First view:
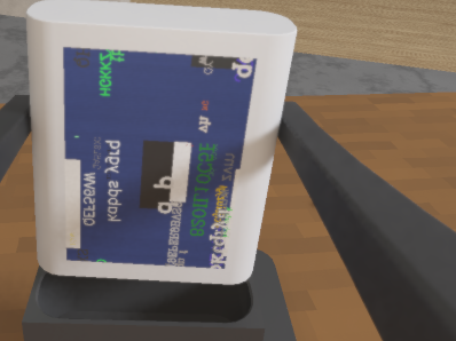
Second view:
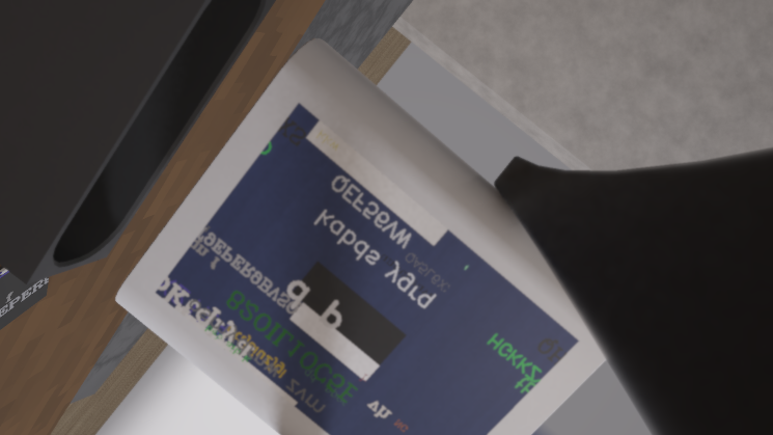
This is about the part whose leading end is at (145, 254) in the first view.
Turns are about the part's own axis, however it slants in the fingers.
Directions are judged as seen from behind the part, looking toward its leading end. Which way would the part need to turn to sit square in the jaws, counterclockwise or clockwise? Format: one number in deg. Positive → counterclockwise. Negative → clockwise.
0.0
